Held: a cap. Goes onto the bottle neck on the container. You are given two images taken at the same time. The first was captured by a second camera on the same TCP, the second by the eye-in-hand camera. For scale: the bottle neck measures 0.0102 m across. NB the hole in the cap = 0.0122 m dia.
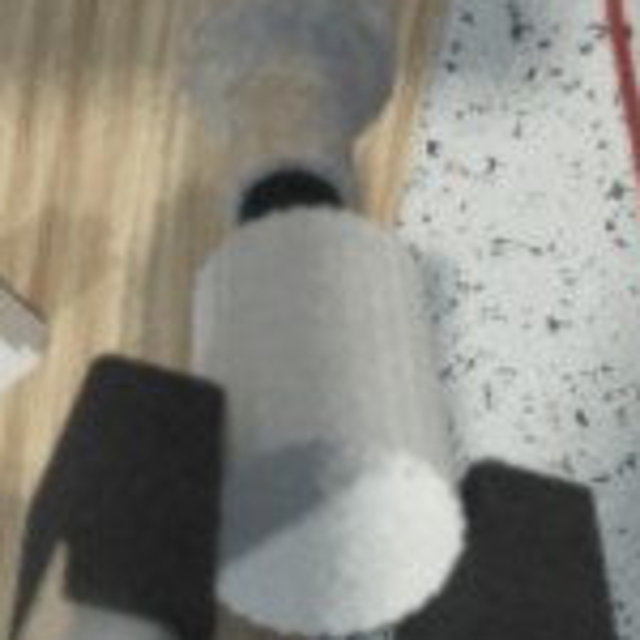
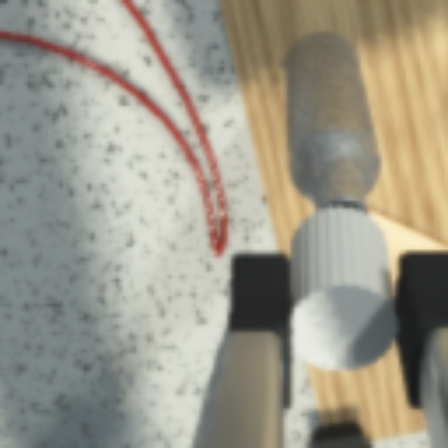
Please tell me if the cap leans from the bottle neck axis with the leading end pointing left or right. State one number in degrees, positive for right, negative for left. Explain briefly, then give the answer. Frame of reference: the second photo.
Leading end at (338, 248)
20 mm back along its center line: (342, 314)
If it were straight, that would be at (347, 315)
The difference has a component of 4.4 px left
At about 6.21 px/mm, that's 4.4 / 6.21 = 0.7 mm
Its back end leans asin(0.7 / 20) = 2° that way, so its leading end points right
=> 2
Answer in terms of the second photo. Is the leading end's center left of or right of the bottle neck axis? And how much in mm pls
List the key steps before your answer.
Leading end at (338, 248), bottle neck at (342, 221)
Gap along the axis ≈ 9.9 mm
Pushed straight on, it lands at (335, 219)
Its miss has a component of 7.3 px left
Scale that way ≈ 5.35 px/mm
Offset = 7.3 / 5.35 = 1.4 mm
=> 1.4 mm left
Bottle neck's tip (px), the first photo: (292, 213)
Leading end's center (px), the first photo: (310, 301)
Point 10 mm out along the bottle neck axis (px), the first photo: (293, 293)
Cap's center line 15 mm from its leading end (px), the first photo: (321, 442)
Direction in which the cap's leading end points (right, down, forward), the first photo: [-0.06, -0.47, 0.88]
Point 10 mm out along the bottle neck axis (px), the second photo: (346, 250)
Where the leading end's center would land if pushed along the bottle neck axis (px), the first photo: (307, 222)
